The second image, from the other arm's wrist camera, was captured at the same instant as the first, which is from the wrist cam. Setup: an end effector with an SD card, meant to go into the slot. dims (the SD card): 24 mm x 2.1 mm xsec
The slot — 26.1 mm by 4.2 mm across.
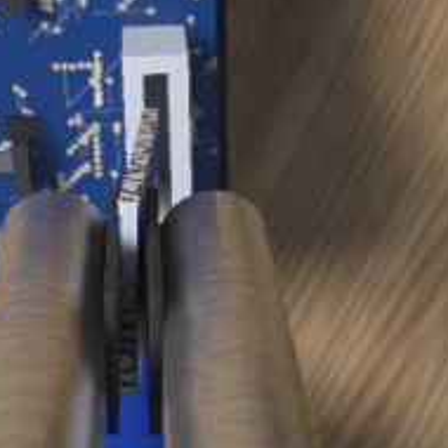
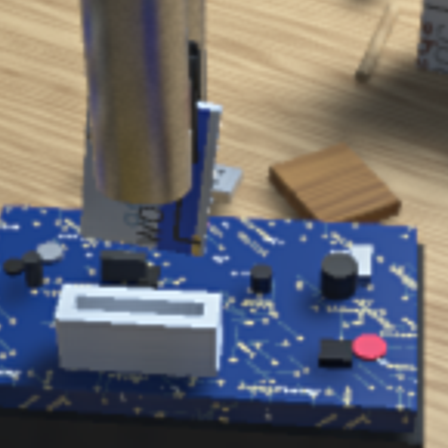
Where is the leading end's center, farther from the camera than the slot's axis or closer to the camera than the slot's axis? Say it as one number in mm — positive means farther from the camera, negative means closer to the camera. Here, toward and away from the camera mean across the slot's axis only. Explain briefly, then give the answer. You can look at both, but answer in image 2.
Image 2: leading end at [142, 244], slot at [138, 306]
Image 1: leading end at [150, 187], slot at [158, 149]
Let g be the gap along the axis, d the offset away from image 2's camera, and s the offset to the right in image 2
s ≈ 1.6 mm
In image 2 it looks 11.8 mm out along the axis: 0.74 g + 0.67 d = 11.8
In image 1 it looks -1.5 mm across the axis (right is positive): -0.99 d - 0.16 s = -1.5
Solving: g = 14.8 mm, d = 1.3 mm
Answer: +1.3

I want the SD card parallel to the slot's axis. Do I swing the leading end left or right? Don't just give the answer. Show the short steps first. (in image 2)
Leading end at [142, 244]
10 mm back along its center line: [146, 200]
If it were straight, that would be at [139, 203]
The difference has a component of 6.6 px right
At about 5.34 px/mm, that's 6.6 / 5.34 = 1.2 mm
Its rear end leans asin(1.2 / 10) = 7° that way, so its leading end points left
Answer: right

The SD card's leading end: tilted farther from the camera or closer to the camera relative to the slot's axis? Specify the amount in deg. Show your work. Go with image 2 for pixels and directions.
Leading end at [142, 244]
10 mm back along its center line: [146, 200]
If it were straight, that would be at [139, 203]
The difference has a component of 2.3 px farther from the camera
At about 3.34 px/mm, that's 2.3 / 3.34 = 0.7 mm
Its rear end leans asin(0.7 / 10) = 4° that way, so its leading end points closer to the camera
Answer: closer, 4 deg

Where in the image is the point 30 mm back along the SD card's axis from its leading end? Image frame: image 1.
[130, 290]

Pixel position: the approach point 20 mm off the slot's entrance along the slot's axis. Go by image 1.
[161, 213]

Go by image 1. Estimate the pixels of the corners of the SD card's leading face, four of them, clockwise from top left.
[143, 108], [158, 108], [156, 263], [142, 263]

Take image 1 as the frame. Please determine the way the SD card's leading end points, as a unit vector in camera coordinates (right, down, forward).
[0.09, -0.21, 0.97]

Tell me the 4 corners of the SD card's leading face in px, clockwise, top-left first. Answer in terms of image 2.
[82, 231], [204, 251], [203, 257], [80, 237]

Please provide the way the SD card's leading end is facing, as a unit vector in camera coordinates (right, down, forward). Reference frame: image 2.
[-0.11, 0.74, 0.66]

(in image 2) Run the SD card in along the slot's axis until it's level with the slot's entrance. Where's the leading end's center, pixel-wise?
[146, 301]

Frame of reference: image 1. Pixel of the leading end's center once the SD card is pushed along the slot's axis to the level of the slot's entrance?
[148, 141]
